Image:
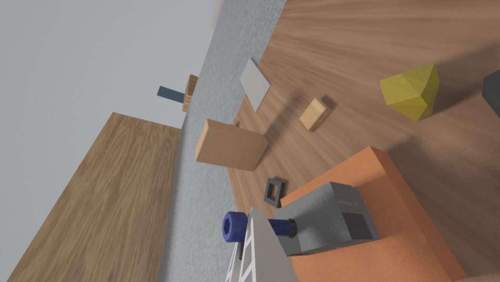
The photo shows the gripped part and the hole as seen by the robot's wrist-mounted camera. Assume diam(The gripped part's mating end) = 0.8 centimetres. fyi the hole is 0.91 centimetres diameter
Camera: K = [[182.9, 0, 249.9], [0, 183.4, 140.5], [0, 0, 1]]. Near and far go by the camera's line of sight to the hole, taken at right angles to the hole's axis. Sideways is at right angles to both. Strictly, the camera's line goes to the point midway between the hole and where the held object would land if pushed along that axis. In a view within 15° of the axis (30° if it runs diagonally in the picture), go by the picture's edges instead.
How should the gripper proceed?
It's lined up and straight, so push it straight in.
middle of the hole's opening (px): (290, 227)
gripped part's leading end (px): (286, 227)
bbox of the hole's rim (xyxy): [285, 218, 296, 237]
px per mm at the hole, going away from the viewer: 1.3
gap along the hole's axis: 3.0 mm
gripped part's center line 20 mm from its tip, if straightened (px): (253, 226)
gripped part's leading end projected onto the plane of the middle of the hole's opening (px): (291, 228)
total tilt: 0 deg
